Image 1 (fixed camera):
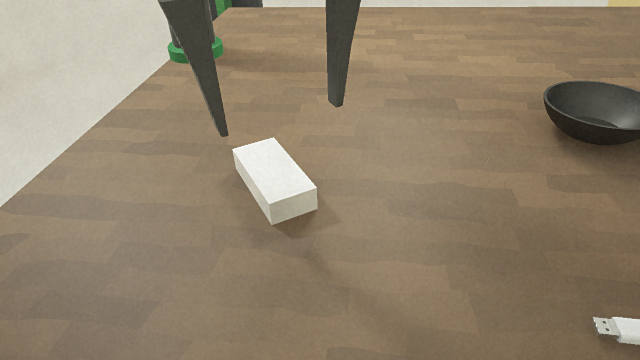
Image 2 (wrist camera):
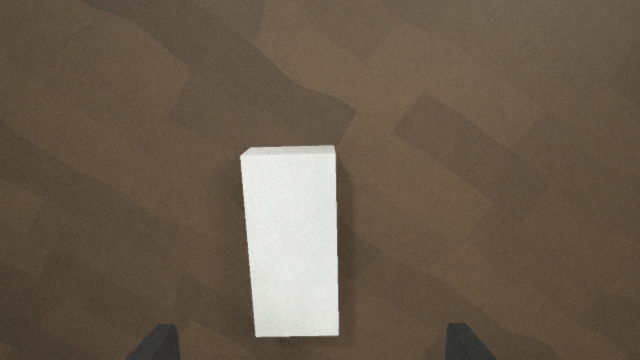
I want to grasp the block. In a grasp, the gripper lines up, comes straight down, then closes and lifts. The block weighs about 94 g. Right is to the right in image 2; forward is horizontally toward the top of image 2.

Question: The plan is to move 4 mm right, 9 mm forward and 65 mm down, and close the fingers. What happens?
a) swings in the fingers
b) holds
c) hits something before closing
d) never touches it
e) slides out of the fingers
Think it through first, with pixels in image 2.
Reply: Open fingertips: [232, 243] and [415, 242]
Their height above the table: 12 mm
Way in: clear.
The fingers overlap it by 11 mm from their tips.
Width at the pads: 43 mm
Once gripped, the pads press on it head-on.
Weight: about 94 g
Center of mass: [294, 241], 1 mm horizontally from the middle of where it's gripped
The pads can hold that.
Answer: b

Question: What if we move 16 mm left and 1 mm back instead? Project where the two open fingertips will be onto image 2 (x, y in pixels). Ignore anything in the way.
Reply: [136, 345] and [402, 344]

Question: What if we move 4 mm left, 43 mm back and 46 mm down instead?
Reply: [213, 353] and [400, 352]

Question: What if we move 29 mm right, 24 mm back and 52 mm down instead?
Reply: [277, 313] and [463, 312]
